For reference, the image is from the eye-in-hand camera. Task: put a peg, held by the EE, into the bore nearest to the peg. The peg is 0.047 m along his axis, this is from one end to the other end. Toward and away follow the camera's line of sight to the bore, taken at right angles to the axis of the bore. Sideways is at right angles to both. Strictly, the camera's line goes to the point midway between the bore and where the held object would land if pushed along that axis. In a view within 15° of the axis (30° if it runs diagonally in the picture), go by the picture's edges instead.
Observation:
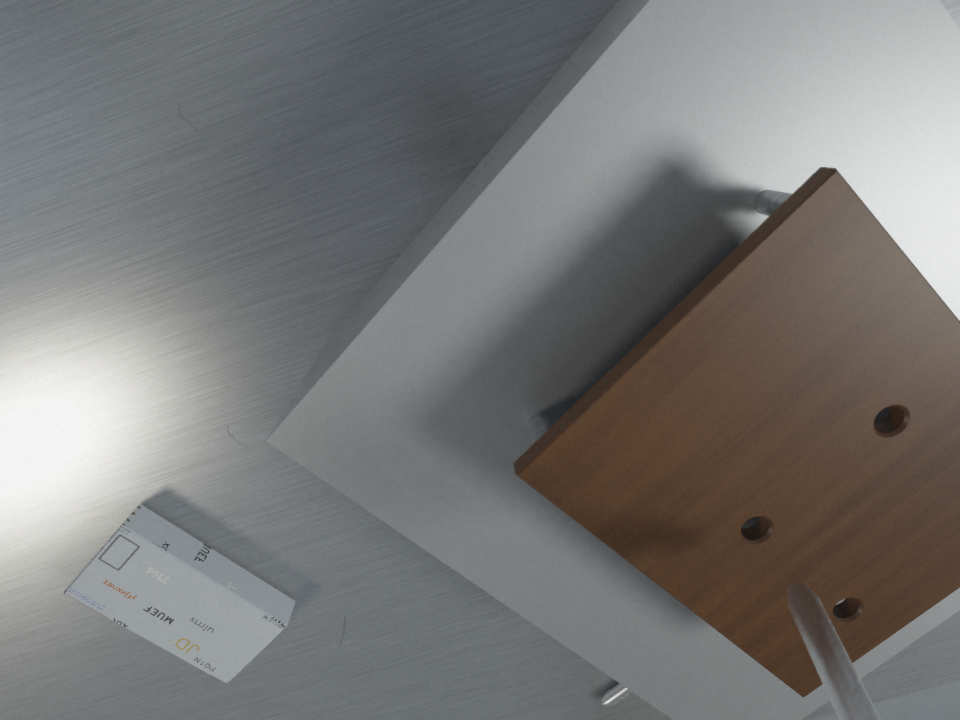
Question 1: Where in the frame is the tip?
(796, 588)
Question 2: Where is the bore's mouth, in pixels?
(756, 530)
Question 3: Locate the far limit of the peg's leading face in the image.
(800, 593)
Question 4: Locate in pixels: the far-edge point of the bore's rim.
(763, 539)
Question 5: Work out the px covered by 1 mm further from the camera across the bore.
3.7
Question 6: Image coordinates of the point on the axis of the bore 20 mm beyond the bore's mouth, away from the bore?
(810, 599)
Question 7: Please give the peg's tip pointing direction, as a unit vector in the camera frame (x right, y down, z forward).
[0.07, -0.51, 0.86]
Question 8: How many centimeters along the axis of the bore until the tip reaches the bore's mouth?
1.43 cm
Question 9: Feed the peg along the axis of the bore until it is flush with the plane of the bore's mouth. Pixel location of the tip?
(760, 540)
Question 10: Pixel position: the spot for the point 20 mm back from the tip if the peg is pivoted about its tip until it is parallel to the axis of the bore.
(866, 678)
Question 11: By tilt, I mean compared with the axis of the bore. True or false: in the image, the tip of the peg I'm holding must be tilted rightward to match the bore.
False
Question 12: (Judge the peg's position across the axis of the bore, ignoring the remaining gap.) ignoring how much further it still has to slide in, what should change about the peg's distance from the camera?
make it closer
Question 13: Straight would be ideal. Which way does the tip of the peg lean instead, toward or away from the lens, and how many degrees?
Toward the lens, 3.6°
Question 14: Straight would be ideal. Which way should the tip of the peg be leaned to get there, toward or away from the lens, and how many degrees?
Away from the lens, 3.6°
